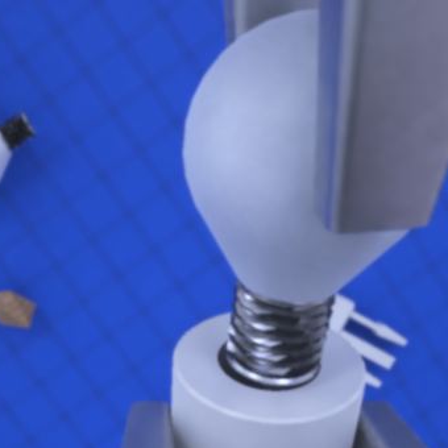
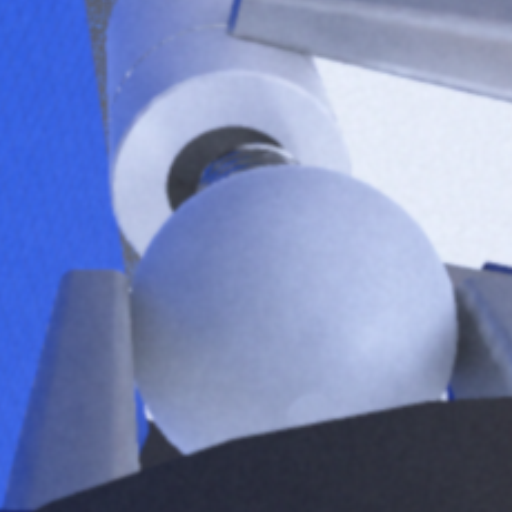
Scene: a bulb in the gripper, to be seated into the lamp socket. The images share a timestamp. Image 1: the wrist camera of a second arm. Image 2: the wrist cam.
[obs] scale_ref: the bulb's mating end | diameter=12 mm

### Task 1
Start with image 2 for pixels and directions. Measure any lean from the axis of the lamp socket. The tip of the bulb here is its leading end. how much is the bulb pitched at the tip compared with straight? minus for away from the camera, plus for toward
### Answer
-3°
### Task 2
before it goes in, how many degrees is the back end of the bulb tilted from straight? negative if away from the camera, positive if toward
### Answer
+3°
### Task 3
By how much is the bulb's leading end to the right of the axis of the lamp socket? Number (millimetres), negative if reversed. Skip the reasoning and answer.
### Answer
2
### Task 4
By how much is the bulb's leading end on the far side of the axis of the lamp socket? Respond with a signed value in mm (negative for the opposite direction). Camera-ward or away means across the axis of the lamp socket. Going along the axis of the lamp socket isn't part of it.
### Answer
1
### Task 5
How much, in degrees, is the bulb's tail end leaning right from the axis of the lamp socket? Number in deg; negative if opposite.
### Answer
1
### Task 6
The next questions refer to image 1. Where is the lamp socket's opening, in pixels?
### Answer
[268, 359]
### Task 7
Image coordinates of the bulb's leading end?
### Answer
[272, 359]
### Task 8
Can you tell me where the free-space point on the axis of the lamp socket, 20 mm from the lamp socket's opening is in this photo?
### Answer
[285, 217]
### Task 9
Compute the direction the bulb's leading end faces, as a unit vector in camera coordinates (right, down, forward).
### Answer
[-0.05, 0.82, 0.58]
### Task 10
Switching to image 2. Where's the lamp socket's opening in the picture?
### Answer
[230, 185]
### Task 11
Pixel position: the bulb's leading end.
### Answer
[252, 195]
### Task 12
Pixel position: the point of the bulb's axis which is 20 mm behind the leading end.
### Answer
[277, 286]
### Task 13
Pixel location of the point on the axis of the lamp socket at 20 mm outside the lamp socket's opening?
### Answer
[250, 284]
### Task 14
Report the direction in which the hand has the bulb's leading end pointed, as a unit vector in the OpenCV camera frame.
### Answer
[-0.02, -0.44, 0.90]
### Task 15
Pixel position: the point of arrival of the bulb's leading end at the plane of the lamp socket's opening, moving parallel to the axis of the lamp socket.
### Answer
[251, 188]
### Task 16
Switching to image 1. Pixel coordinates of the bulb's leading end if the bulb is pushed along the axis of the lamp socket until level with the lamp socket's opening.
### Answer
[271, 369]
